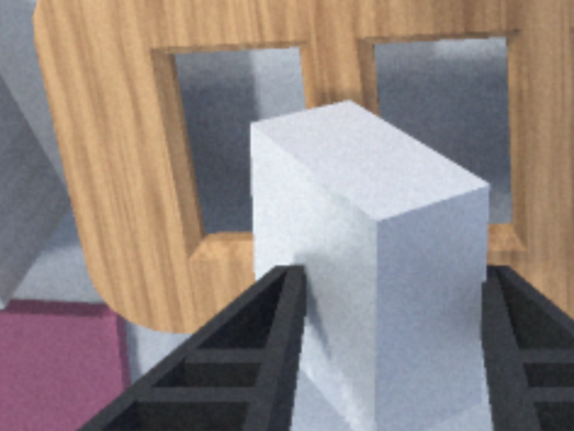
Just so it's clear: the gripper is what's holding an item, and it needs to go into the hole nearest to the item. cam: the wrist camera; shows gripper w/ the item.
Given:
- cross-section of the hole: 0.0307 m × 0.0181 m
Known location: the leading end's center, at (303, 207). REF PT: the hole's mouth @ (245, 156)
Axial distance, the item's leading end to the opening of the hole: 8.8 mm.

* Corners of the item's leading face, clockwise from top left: (249, 123), (349, 100), (350, 282), (256, 315)
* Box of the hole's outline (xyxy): [164, 53, 320, 249]
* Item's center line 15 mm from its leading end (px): (363, 259)
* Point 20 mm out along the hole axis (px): (211, 244)
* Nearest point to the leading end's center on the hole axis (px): (231, 191)
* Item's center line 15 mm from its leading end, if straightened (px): (284, 282)
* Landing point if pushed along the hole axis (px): (312, 171)
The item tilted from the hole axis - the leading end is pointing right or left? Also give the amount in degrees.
Left, 32.9°
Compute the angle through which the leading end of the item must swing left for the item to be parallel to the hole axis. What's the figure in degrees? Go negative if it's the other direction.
-32.9
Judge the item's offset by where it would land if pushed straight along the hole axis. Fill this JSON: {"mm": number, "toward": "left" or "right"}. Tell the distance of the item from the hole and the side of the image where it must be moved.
{"mm": 9.5, "toward": "left"}
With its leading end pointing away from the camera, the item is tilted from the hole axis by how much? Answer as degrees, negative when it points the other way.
18.1
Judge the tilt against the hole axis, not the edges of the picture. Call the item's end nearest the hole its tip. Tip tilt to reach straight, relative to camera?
18.1° toward the camera.
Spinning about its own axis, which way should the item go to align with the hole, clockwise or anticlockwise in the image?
It should go anticlockwise.
